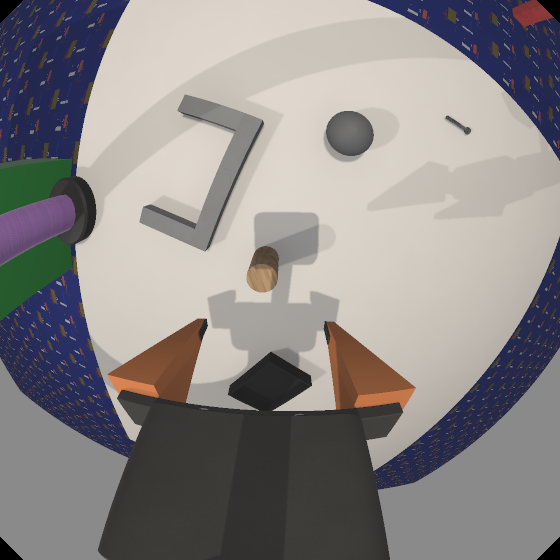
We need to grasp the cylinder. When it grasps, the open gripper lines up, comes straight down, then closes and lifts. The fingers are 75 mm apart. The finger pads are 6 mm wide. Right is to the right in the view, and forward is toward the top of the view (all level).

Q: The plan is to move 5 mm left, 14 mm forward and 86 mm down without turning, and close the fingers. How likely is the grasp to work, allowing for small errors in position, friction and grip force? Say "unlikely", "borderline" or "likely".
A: borderline

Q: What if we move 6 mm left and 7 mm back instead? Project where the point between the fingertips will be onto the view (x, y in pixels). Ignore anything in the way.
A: (256, 333)

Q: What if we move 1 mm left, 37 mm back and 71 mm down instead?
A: (269, 311)

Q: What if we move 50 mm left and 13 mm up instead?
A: (183, 333)

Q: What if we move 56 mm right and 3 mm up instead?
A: (353, 325)

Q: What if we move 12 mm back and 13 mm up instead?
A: (263, 352)

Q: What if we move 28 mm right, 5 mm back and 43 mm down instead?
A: (303, 297)

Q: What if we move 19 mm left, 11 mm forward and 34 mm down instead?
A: (241, 284)

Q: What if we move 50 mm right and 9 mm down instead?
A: (340, 315)
